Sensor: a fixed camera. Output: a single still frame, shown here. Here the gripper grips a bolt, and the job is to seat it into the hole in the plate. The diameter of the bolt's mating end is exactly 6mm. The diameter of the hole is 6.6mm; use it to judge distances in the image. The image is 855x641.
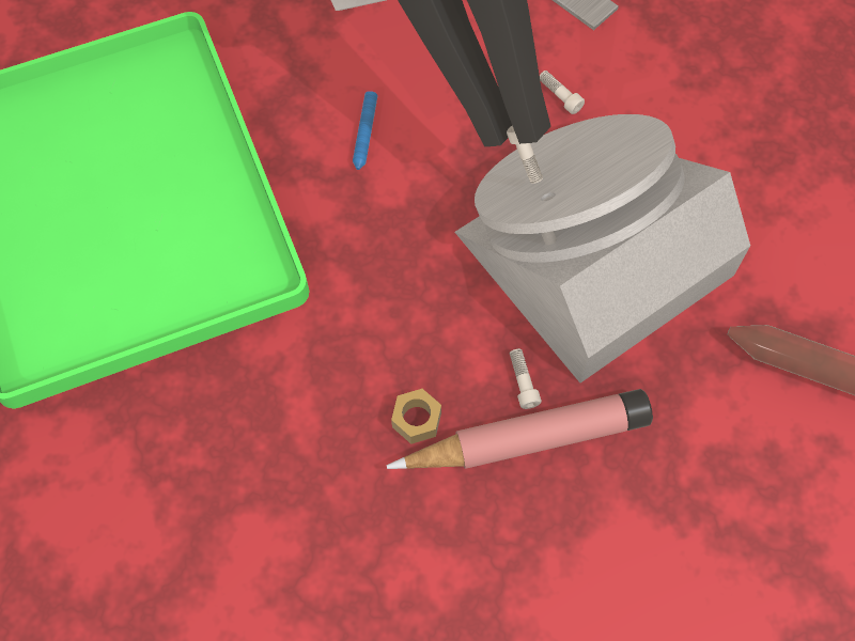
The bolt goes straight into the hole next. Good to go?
Not yet. Move the bolt 2.0 mm right and 13.0 mm toward the camera. Then push it straight in.
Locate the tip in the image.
(536, 180)
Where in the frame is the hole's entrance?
(548, 196)
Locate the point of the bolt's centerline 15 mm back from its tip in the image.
(525, 149)
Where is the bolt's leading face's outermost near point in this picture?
(537, 182)
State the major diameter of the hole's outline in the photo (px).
16 px
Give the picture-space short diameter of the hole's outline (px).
7 px
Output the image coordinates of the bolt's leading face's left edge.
(530, 182)
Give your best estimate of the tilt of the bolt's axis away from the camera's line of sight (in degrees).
66°
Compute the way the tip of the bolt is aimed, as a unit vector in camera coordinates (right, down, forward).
[0.37, 0.79, 0.49]
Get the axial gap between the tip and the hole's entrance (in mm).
3.1 mm
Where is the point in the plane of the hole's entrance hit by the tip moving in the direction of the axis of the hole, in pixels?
(539, 186)
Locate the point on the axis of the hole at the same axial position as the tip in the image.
(545, 190)
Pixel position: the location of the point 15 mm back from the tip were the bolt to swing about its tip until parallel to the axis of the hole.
(525, 149)
